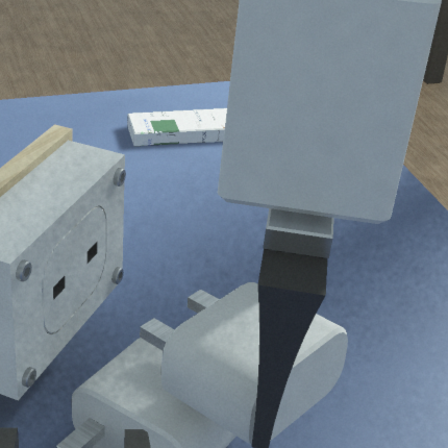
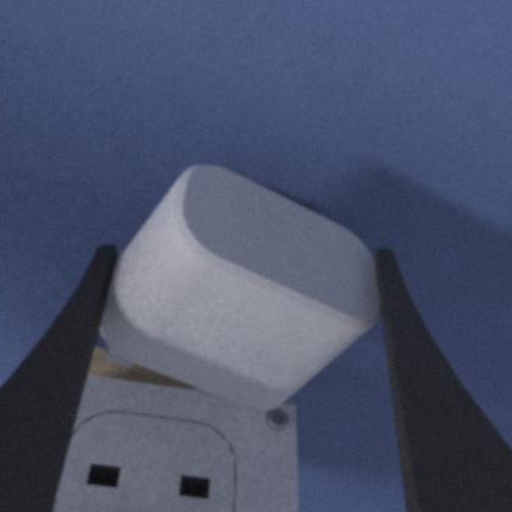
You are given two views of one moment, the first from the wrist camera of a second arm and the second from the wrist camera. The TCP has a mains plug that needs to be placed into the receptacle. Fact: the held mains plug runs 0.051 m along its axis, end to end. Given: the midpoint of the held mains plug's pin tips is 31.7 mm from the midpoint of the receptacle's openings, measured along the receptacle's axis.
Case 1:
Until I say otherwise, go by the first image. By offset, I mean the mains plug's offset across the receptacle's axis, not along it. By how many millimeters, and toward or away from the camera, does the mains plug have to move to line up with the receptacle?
7.5 mm toward the camera.
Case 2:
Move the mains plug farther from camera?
No
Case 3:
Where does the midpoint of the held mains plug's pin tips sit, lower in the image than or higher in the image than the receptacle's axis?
Lower
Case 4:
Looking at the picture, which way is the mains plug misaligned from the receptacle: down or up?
Down
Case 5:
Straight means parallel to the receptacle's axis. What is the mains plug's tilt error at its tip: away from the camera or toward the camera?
The tip is off by 15° away from the camera.
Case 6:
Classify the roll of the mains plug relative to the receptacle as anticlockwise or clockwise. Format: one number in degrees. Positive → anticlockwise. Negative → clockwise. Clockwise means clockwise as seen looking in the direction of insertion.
-1
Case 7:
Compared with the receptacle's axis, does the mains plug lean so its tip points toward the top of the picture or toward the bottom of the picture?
Up
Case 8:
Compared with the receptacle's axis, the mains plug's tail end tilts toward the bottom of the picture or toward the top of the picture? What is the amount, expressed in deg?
Down, 10°
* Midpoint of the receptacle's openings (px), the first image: [76, 269]
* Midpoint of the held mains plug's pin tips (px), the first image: [169, 311]
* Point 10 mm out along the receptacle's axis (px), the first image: [104, 278]
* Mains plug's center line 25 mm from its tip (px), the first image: [231, 347]
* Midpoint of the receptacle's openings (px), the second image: [149, 481]
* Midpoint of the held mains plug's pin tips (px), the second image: [162, 373]
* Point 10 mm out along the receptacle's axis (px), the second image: [156, 459]
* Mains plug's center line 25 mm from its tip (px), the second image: [218, 313]
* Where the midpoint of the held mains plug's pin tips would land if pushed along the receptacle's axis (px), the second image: [141, 448]
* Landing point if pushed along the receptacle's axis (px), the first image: [81, 283]
